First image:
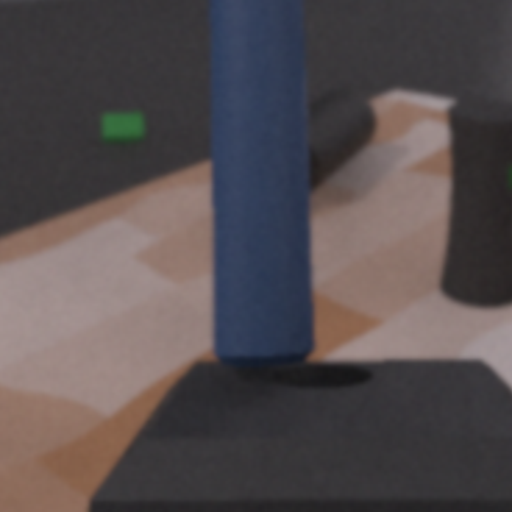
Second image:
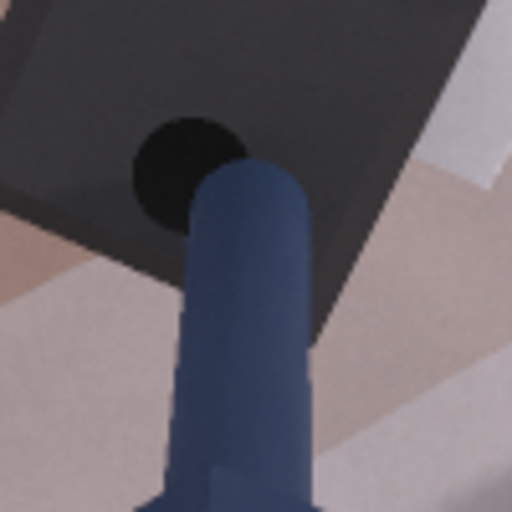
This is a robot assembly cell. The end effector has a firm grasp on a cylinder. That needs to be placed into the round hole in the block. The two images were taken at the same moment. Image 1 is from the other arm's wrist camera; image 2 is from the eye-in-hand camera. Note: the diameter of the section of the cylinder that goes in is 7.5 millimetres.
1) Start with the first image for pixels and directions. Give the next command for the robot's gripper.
Swing the cylinder's rear end 6° to the near side, pivoting on its tip. Move the cylinder 4.1 mm right. Then slide it straight in.
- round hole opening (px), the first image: (321, 375)
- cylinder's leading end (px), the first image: (264, 362)
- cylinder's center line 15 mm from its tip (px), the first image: (260, 155)
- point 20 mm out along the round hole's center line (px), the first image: (319, 98)
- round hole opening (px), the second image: (192, 176)
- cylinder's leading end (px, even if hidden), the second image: (249, 210)
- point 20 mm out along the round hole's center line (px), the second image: (183, 268)
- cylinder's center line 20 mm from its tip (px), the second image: (244, 345)
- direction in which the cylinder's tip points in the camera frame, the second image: [0.05, -0.47, 0.88]
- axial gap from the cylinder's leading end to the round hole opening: 0.9 mm
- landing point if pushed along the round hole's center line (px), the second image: (249, 206)
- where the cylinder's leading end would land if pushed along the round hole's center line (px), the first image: (264, 375)
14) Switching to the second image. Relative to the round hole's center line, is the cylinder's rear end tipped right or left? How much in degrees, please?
1° left
